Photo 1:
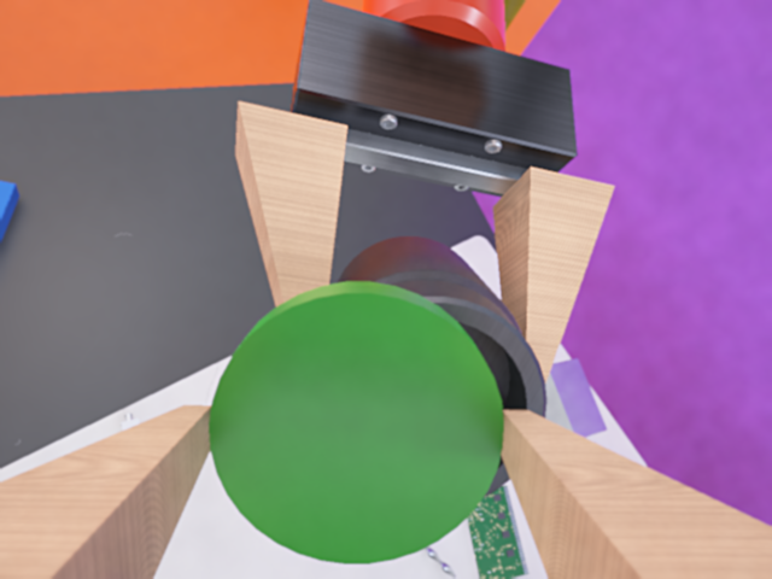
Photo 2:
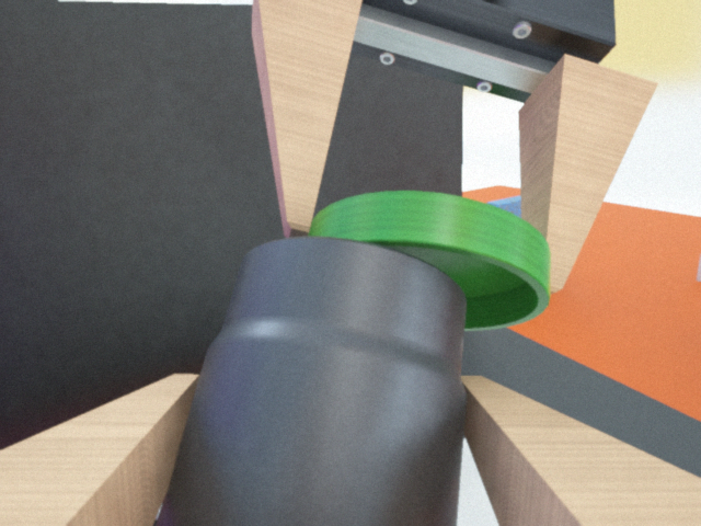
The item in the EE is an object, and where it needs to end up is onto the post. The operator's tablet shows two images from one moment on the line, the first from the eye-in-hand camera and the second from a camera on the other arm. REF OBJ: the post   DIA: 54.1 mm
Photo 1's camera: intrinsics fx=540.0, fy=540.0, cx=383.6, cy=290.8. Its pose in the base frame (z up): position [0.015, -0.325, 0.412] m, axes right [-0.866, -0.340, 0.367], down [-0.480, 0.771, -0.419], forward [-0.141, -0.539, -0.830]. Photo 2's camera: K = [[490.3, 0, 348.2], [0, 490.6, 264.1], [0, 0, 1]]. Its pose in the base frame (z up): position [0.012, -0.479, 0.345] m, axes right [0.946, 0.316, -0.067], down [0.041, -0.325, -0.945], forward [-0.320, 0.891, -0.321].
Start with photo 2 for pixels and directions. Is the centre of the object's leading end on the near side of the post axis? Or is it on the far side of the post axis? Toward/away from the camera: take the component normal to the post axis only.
far side
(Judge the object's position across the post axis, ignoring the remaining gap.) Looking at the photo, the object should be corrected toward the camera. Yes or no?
Yes
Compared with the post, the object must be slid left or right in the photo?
Left
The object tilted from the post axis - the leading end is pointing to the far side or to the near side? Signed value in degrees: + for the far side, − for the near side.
+2
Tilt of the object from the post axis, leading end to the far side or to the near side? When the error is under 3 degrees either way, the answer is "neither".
neither
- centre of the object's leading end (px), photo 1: (358, 412)
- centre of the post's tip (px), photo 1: (431, 411)
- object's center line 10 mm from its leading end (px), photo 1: (358, 433)
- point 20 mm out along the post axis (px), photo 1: (442, 459)
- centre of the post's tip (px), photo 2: (352, 287)
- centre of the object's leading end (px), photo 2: (418, 294)
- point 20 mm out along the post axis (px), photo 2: (365, 216)
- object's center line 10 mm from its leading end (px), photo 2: (423, 258)
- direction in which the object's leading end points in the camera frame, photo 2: [-0.17, 0.91, -0.37]
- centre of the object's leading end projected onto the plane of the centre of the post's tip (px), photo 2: (417, 302)
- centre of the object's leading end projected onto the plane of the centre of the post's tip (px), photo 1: (358, 408)
